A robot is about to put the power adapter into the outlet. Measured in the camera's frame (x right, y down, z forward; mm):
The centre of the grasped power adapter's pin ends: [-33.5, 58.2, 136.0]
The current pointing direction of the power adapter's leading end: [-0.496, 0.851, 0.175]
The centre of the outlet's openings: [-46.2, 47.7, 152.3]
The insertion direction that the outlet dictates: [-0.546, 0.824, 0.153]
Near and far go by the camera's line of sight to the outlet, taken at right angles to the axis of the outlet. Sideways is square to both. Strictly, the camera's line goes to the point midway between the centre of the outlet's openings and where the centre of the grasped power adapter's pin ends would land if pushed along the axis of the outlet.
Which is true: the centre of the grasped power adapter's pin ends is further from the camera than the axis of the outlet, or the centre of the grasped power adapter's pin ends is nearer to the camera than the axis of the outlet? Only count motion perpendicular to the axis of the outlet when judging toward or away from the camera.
nearer

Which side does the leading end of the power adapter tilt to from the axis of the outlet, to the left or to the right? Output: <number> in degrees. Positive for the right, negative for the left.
+3

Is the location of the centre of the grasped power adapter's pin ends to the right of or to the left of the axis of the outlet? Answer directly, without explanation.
right

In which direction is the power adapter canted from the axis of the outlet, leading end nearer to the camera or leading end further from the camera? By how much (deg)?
1° further
